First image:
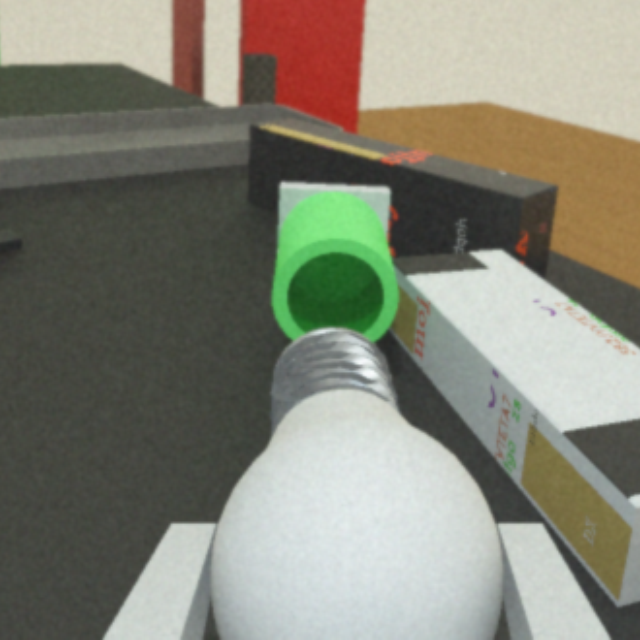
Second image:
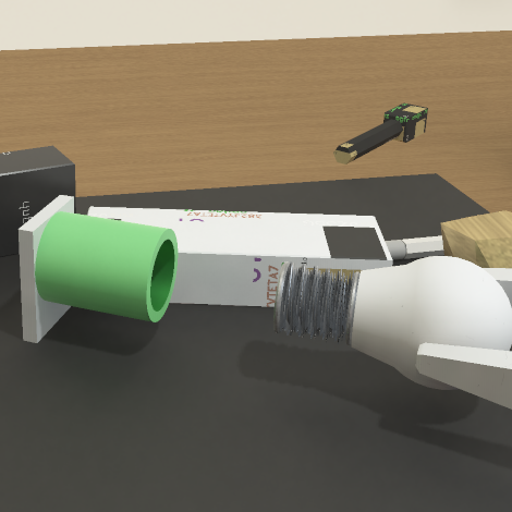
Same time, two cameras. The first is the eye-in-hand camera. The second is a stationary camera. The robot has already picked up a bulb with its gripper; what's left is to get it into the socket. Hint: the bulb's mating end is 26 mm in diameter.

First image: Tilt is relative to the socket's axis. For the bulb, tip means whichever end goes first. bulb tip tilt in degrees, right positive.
-3.3
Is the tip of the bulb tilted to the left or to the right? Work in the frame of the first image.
The tip is tilted to the left.
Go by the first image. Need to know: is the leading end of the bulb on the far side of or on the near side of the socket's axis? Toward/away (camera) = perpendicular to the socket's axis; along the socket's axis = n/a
near side
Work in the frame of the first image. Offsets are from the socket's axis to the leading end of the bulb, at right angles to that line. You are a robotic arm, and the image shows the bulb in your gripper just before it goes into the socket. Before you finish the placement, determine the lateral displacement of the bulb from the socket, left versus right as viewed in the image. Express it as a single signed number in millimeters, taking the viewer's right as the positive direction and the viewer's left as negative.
-2.2 mm
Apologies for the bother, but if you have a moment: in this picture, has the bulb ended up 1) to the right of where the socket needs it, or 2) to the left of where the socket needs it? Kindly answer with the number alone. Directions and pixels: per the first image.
2
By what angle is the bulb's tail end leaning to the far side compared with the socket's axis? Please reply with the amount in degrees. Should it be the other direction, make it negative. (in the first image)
+0.6
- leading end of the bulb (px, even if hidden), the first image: [330, 377]
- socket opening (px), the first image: [335, 297]
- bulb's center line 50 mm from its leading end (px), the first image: [354, 546]
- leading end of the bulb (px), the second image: [279, 296]
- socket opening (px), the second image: [162, 275]
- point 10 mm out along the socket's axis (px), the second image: [189, 279]
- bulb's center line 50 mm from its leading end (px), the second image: [430, 320]
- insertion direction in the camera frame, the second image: [-0.93, -0.13, 0.34]
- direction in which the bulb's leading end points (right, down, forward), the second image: [-0.95, -0.12, 0.29]
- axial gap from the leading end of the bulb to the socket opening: 43.6 mm
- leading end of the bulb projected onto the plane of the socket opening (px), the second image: [160, 275]
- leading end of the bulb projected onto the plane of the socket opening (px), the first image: [327, 294]
